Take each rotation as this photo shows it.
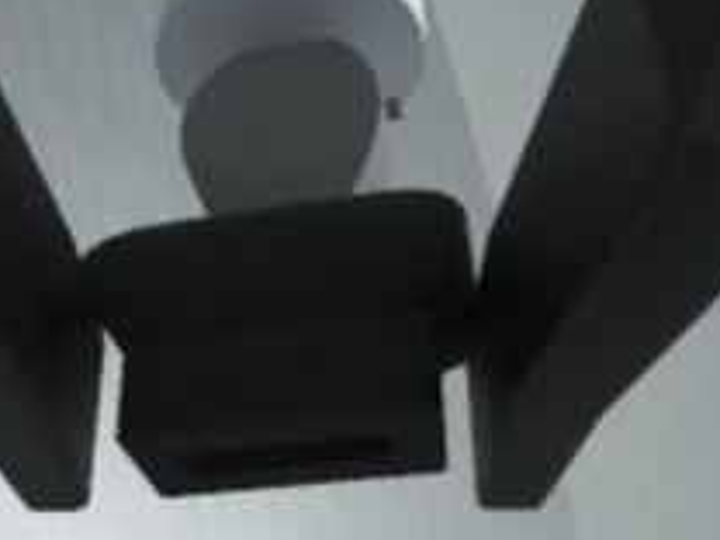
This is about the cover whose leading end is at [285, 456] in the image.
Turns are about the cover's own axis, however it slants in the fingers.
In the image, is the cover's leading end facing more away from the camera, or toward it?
Toward

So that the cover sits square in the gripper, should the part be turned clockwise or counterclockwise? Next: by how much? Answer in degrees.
Clockwise, 12.0 degrees
